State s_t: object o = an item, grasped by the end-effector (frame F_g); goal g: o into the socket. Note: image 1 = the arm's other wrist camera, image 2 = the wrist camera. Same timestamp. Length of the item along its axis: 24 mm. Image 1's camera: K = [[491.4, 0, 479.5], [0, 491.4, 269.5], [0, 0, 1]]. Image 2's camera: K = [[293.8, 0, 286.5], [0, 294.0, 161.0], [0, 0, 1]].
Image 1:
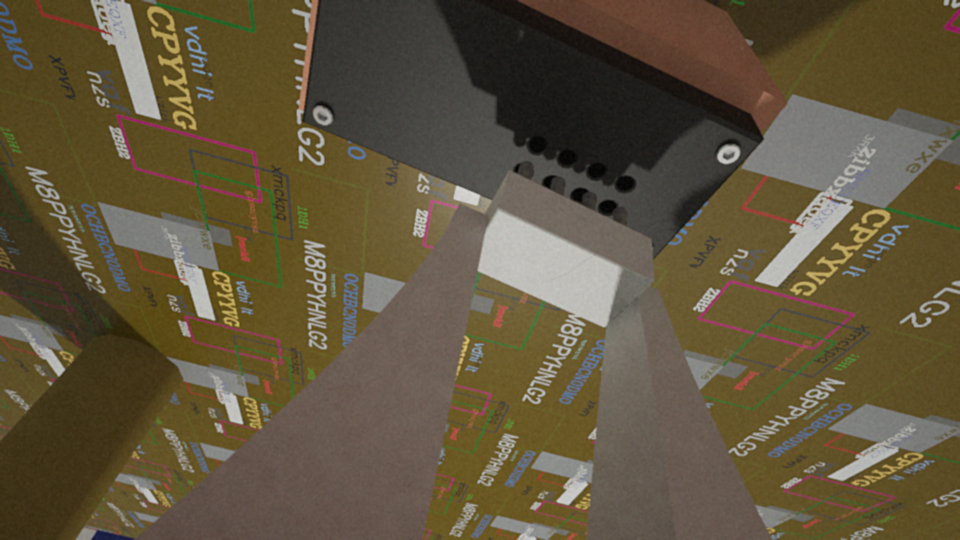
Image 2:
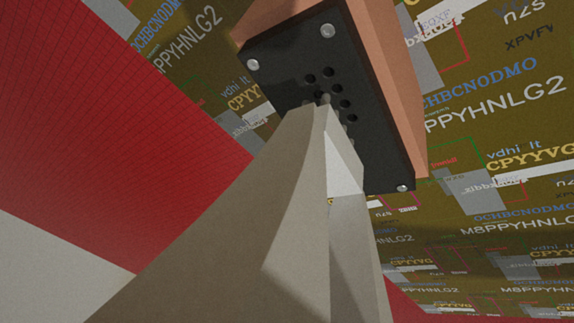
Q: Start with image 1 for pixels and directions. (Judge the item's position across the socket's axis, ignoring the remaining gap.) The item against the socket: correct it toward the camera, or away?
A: away
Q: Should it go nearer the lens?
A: No
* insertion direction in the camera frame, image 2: [0.24, -0.74, 0.62]
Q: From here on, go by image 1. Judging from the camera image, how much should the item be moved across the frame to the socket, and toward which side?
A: 1.8 mm toward the right
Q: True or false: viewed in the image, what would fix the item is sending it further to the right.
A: True
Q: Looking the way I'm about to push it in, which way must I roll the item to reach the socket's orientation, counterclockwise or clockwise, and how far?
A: Counterclockwise, 1.7°.
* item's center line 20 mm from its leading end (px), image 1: (557, 261)
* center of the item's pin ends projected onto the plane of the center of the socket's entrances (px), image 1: (566, 174)
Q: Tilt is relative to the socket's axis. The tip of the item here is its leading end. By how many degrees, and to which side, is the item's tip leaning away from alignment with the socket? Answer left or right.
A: 2.9 degrees, right
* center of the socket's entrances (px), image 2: (331, 99)
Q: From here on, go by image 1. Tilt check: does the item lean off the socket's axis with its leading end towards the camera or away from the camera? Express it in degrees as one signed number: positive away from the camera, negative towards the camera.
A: -0.9
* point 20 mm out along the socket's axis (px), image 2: (323, 133)
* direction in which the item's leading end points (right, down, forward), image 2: [0.19, -0.76, 0.62]
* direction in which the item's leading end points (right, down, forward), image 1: [0.20, -0.69, 0.69]
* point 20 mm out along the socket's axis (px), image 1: (572, 228)
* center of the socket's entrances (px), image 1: (574, 178)
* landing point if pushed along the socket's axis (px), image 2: (333, 103)
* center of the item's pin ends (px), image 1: (565, 202)
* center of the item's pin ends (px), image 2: (329, 123)
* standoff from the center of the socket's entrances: 12.0 mm
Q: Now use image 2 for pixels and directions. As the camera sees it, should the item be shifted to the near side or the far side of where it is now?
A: the near side
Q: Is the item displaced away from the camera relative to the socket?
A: Yes
